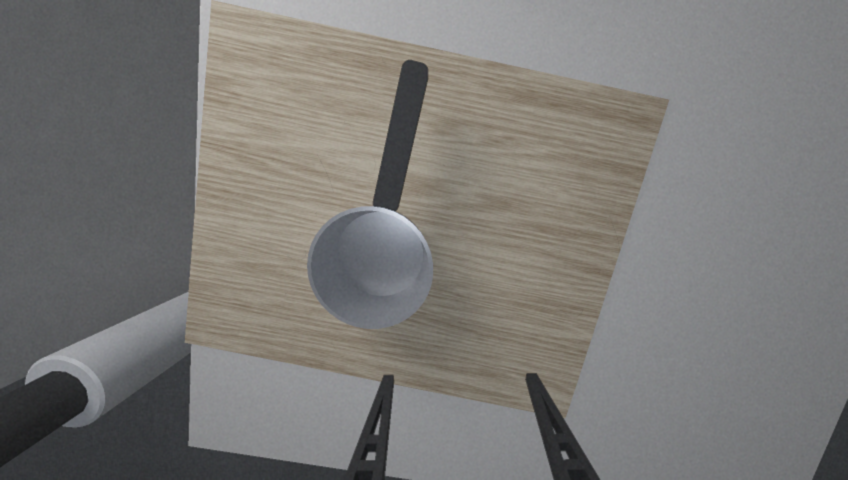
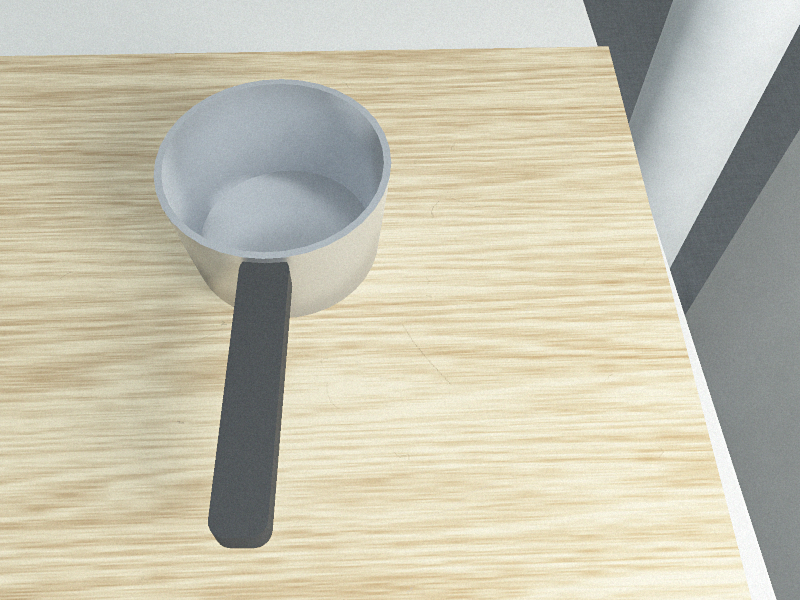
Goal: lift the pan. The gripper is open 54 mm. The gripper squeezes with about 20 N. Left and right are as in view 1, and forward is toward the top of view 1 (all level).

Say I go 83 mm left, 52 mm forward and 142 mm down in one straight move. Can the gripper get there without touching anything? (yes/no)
yes
